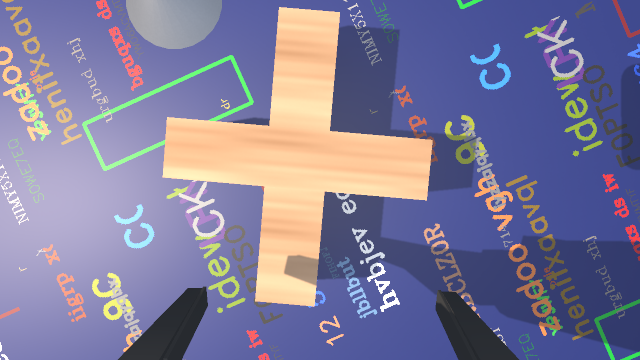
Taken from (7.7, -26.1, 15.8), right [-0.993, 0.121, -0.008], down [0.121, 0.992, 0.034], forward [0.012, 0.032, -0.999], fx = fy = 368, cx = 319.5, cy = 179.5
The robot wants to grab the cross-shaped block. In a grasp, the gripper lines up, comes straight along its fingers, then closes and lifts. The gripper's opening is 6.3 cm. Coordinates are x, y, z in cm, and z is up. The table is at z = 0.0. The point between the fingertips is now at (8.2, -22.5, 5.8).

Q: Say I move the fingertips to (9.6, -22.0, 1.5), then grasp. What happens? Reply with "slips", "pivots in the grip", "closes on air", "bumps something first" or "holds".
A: holds

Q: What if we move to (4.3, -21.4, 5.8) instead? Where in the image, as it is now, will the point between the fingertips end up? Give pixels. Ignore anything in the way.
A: (466, 321)
